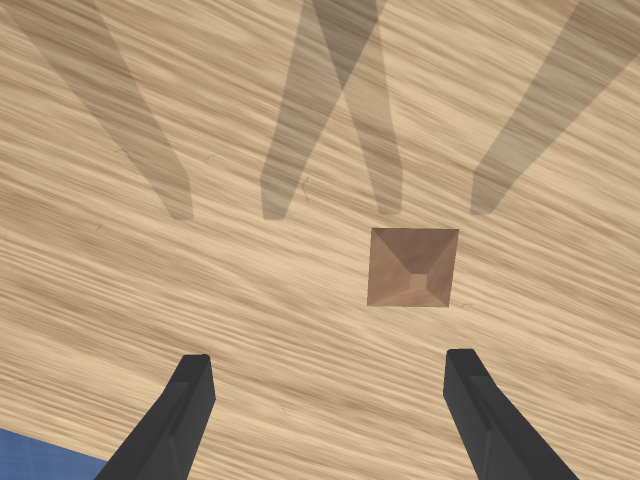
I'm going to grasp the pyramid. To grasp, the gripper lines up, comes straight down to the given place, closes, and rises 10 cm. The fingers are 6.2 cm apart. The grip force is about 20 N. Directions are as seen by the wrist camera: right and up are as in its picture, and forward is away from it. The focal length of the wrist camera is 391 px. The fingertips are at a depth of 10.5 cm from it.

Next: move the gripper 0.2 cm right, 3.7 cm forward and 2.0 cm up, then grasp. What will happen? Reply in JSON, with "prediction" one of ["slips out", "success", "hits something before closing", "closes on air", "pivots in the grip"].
{"prediction": "hits something before closing"}

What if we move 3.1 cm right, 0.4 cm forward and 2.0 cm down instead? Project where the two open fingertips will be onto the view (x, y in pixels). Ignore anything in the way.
(327, 441) and (549, 437)
